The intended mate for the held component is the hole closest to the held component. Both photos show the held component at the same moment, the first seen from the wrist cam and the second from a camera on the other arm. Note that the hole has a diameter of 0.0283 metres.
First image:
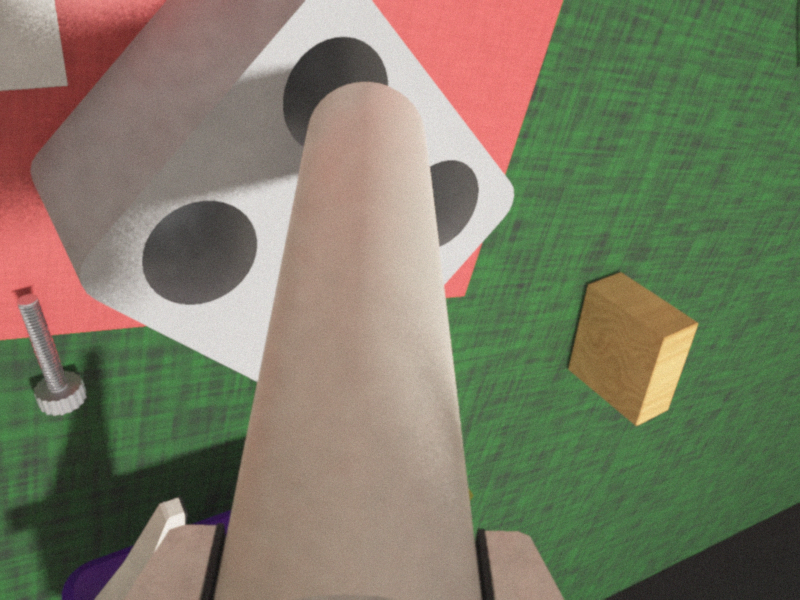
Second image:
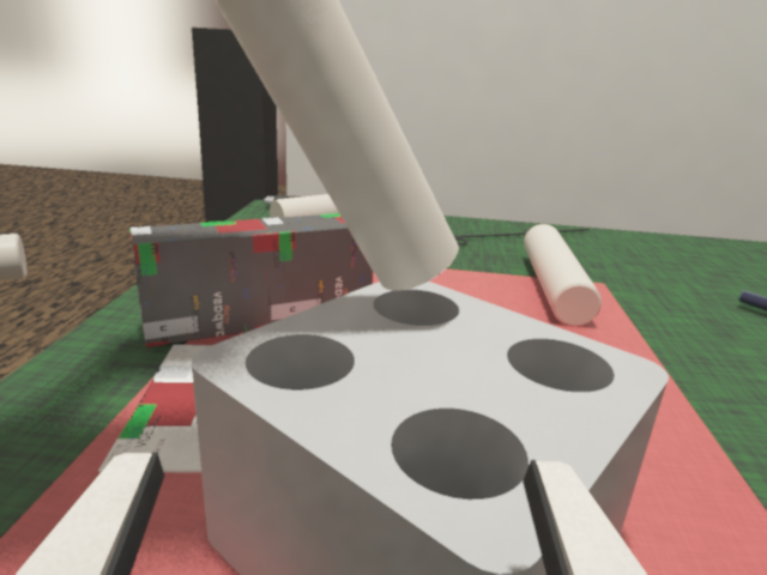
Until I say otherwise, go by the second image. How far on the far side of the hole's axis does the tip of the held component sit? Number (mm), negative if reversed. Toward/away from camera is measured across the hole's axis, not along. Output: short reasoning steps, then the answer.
The second image: tip at (419, 266), hole at (416, 306)
The first image: tip at (366, 138), hole at (337, 98)
Let g be the gap along the axis, d the offset away from the second image's camera, and s the offset to the right in the second image
s ≈ 0.0 mm
In the second image it looks 12.4 mm out along the axis: 0.91 g + 0.41 d = 12.4
In the first image it looks 3.7 mm across the axis (down is positive): -0.91 d - 0.42 s = 3.7
Solving: g = 15.5 mm, d = -4.1 mm
Answer: -4.1
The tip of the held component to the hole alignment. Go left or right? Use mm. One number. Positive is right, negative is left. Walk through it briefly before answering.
Tip at (419, 266), hole at (416, 306)
Gap along the axis ≈ 15.5 mm
Pushed straight in, it lands at (415, 311)
Its miss has a component of 0.1 px left
Scale that way ≈ 3.1 px/mm
Offset = 0.1 / 3.1 = 0.0 mm
Answer: 0.0
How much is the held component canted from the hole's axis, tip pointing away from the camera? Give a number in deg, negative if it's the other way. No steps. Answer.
+9
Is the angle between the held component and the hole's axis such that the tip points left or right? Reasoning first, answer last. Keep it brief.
Tip at (419, 266)
50 mm back along its center line: (340, 117)
If it were straight, that would be at (435, 94)
The difference has a component of 91.2 px left
At about 3.69 px/mm, that's 91.2 / 3.69 = 24.7 mm
Its back end leans asin(24.7 / 50) = 30° that way, so its tip points right
Answer: right
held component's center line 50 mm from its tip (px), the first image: (362, 262)
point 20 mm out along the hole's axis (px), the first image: (381, 127)
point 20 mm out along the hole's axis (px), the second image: (421, 248)
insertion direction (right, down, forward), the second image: [-0.06, 0.92, 0.39]
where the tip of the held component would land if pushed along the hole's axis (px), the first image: (334, 114)
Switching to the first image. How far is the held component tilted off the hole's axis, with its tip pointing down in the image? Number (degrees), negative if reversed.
-20
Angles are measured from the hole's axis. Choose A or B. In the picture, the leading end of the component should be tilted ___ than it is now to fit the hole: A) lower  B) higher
A
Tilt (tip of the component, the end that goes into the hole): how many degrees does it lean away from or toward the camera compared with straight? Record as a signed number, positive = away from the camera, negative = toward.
24°
